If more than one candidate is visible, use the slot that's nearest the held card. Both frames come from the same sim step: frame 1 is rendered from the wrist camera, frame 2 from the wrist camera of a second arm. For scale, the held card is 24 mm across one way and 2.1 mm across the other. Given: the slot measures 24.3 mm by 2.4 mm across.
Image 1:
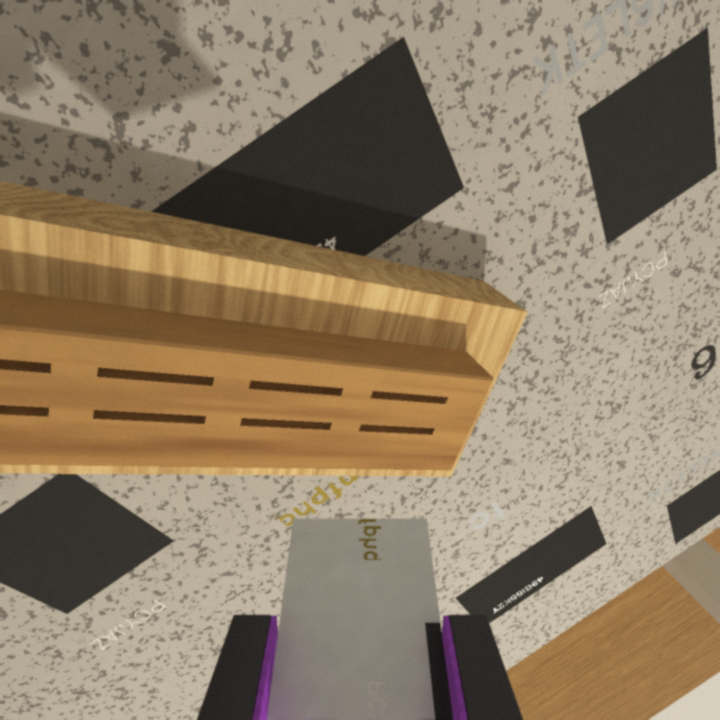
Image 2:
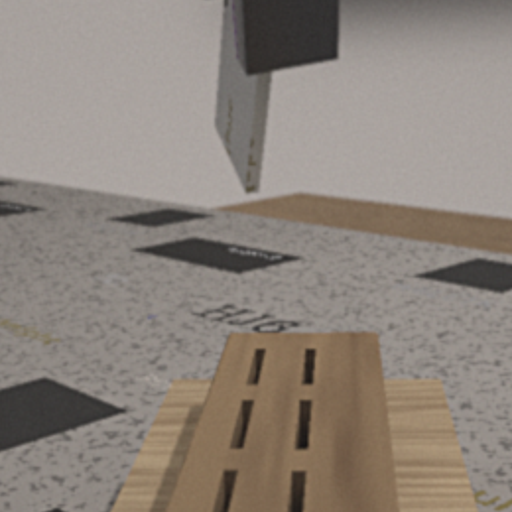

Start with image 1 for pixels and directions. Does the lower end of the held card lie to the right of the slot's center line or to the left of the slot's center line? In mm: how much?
0.9 mm right
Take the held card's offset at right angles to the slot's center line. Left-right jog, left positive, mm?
0.9 mm
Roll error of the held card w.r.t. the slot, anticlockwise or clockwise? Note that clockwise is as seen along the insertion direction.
Anticlockwise
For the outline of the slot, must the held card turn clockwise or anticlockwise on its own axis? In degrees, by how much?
18° clockwise
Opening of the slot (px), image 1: [297, 388]
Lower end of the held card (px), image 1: [360, 521]
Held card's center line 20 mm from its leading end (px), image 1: [360, 631]
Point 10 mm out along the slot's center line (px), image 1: [307, 411]
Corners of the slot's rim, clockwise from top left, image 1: [250, 380], [343, 388], [341, 396], [248, 388]
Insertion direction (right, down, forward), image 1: [-0.33, -0.49, 0.81]
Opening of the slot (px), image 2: [242, 423]
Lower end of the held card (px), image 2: [235, 158]
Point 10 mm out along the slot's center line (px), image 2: [240, 369]
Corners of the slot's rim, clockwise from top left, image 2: [241, 399], [254, 399], [243, 449], [228, 449]
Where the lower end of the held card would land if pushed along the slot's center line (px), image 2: [243, 420]
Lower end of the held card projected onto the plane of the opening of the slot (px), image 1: [301, 388]
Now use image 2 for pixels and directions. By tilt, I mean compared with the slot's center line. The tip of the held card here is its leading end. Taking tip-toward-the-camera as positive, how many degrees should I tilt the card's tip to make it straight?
18 degrees
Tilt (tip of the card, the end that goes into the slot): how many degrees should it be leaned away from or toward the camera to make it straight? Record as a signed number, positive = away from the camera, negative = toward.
-18°
